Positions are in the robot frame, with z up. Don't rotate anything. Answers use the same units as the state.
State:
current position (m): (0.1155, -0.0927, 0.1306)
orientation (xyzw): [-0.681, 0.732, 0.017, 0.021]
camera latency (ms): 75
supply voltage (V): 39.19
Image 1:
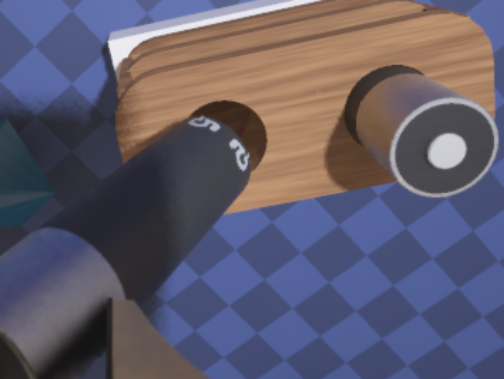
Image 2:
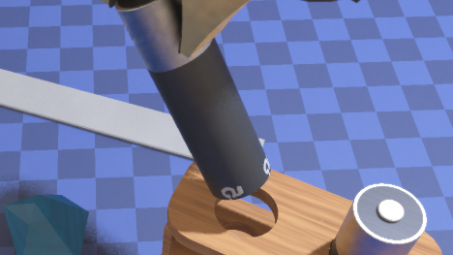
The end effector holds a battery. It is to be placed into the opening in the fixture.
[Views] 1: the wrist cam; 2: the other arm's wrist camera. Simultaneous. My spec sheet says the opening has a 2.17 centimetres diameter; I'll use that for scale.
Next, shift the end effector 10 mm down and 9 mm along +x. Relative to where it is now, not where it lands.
(0.0090, 0.0000, -0.0100)

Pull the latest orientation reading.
[-0.681, 0.732, 0.017, 0.021]
